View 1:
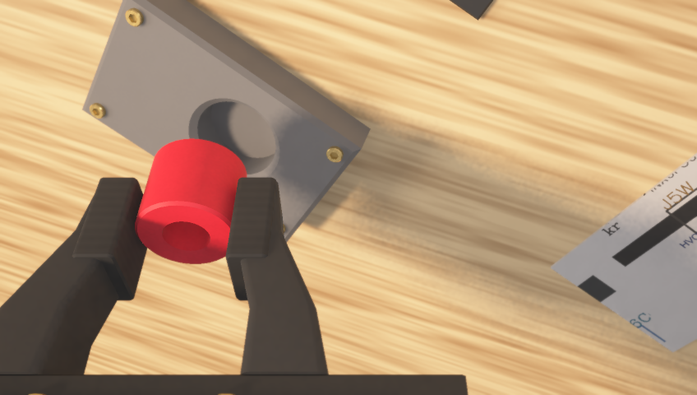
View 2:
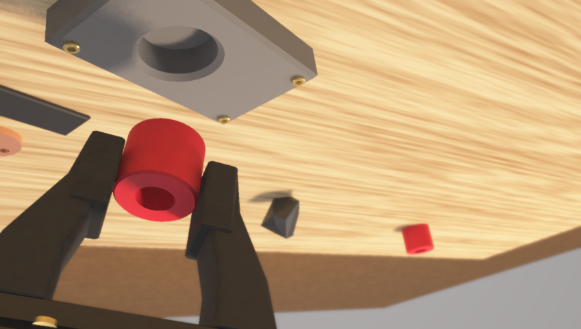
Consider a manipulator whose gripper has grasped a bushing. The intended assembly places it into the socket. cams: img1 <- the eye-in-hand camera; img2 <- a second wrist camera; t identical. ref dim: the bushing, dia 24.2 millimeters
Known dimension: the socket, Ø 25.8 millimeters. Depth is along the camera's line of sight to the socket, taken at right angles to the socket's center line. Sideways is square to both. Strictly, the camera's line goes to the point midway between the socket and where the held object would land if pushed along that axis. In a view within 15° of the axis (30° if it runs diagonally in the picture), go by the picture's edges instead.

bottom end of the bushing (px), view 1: (200, 172)
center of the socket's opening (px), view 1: (233, 142)
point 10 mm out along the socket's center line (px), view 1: (220, 159)
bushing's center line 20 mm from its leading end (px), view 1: (187, 232)
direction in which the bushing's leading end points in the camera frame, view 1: [0.00, -0.75, 0.66]
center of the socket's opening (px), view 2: (179, 56)
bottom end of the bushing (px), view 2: (166, 146)
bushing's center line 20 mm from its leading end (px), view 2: (155, 196)
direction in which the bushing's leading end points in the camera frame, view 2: [0.00, -0.75, 0.66]
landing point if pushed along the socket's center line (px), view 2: (163, 69)
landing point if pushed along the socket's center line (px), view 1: (242, 120)

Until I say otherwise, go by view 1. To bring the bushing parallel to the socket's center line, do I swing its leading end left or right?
right

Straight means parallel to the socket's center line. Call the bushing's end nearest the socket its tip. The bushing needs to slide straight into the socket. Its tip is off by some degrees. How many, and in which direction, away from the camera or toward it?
2 degrees, toward the camera.

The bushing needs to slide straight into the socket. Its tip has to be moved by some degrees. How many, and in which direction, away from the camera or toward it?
2 degrees, away from the camera.

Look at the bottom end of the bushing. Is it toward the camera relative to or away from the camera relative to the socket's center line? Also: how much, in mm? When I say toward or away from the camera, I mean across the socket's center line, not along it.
toward, 9 mm

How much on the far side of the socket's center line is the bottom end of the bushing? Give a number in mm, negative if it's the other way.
-9
